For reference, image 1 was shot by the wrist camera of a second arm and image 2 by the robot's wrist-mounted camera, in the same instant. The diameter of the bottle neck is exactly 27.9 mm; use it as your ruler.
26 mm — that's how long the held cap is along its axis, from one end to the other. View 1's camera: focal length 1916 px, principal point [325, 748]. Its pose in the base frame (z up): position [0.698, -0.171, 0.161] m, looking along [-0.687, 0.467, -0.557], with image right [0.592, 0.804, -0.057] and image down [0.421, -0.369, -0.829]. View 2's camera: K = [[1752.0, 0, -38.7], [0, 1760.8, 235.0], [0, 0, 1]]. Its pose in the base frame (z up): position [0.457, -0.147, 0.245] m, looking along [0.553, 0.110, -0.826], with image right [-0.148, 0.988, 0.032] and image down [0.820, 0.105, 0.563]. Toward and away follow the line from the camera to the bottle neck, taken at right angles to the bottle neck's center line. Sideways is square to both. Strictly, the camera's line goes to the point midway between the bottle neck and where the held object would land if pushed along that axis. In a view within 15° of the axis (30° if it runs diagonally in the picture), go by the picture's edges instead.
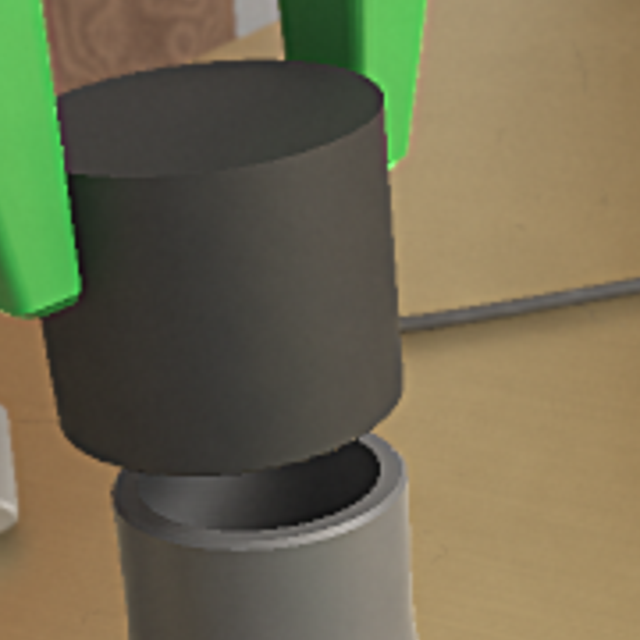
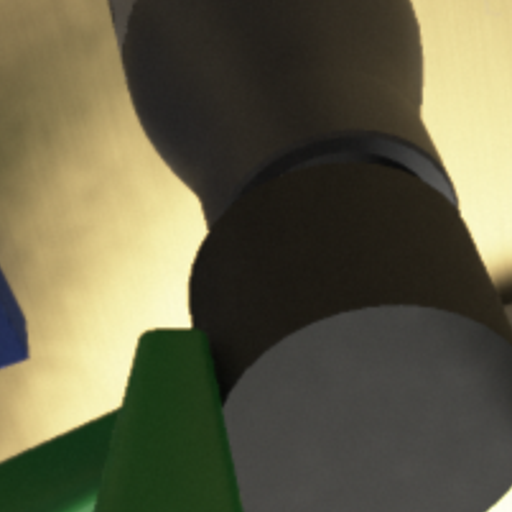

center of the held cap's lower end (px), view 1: [231, 398]
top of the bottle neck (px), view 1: [258, 474]
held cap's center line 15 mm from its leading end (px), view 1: [211, 237]
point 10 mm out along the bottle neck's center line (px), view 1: [250, 374]
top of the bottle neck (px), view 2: [338, 238]
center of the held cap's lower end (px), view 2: [330, 284]
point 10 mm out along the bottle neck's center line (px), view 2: [357, 291]
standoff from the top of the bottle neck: 9 mm
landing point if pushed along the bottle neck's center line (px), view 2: [315, 239]
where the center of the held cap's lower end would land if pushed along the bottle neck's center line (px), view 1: [239, 484]
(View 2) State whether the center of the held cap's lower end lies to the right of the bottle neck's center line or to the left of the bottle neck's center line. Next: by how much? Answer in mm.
2 mm left
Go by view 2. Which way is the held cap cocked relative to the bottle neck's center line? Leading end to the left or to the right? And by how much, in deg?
1.4 degrees right
